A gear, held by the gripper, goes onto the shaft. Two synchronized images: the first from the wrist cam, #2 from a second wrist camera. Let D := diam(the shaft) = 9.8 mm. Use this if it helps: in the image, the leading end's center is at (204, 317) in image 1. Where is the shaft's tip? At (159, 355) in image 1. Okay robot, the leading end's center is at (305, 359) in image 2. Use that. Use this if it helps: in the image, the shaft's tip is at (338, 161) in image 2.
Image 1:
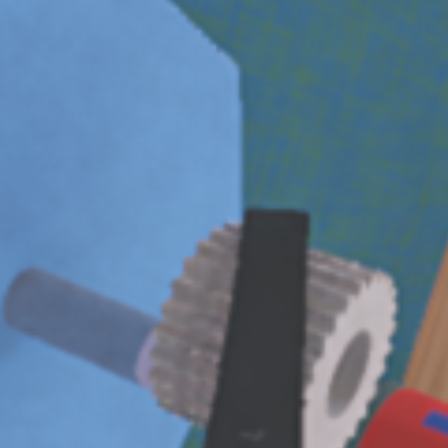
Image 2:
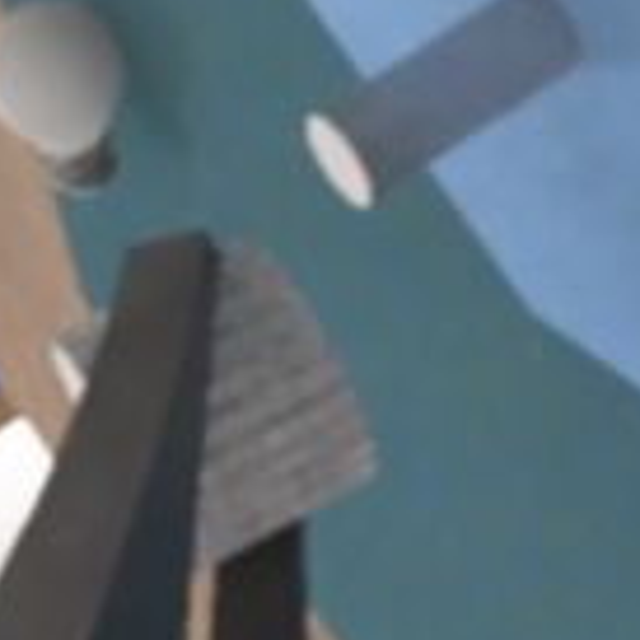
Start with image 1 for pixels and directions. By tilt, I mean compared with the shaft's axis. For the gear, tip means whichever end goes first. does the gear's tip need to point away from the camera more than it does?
yes

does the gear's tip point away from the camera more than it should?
no

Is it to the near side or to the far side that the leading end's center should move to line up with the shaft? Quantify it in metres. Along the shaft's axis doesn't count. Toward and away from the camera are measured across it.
far side, 0.013 m

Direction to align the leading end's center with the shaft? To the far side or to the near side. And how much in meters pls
far side, 0.013 m
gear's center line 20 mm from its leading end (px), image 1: (345, 373)
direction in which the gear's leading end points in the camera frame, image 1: [-0.86, -0.34, 0.37]
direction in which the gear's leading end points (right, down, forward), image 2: [0.87, -0.47, 0.15]
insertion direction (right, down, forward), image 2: [0.82, -0.55, 0.17]
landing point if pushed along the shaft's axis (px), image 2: (405, 291)
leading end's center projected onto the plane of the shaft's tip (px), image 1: (132, 288)
